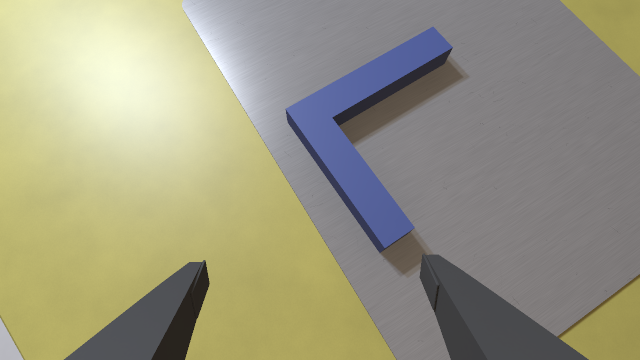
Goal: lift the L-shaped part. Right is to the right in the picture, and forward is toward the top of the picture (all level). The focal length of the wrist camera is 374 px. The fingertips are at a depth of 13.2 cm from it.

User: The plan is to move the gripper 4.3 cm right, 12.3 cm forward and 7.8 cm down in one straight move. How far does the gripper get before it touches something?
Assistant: All the way

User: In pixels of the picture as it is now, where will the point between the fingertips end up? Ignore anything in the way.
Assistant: [381, 92]

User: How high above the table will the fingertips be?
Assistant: 4.3 cm
